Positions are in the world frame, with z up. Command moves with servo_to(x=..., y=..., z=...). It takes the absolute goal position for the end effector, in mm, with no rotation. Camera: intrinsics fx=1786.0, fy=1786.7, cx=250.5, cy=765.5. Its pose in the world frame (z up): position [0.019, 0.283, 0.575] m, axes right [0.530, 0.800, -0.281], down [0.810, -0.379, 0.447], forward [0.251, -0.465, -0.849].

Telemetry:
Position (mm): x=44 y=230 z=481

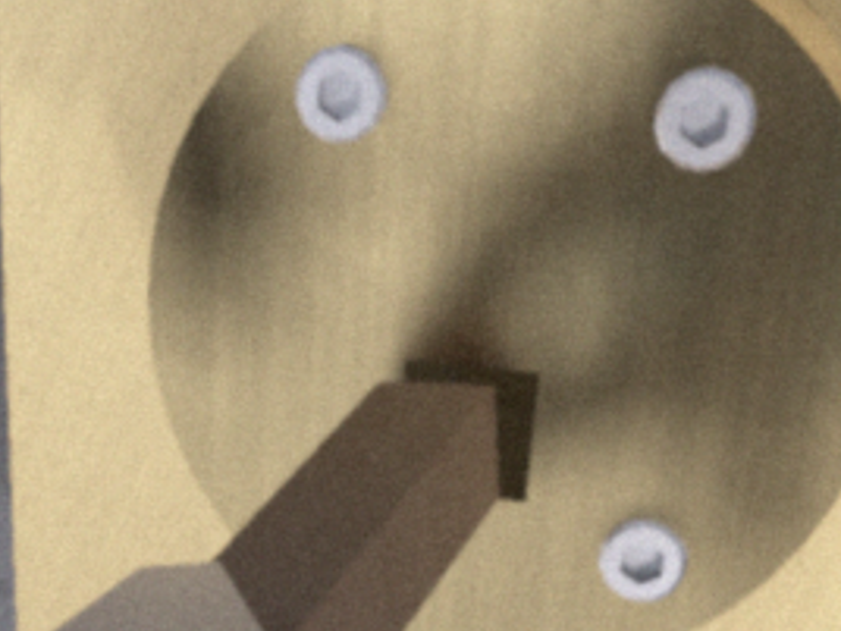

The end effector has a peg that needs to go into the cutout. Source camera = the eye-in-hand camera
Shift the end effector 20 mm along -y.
servo_to(x=44, y=210, z=481)

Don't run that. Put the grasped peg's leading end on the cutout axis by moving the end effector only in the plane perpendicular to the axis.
servo_to(x=45, y=231, z=481)
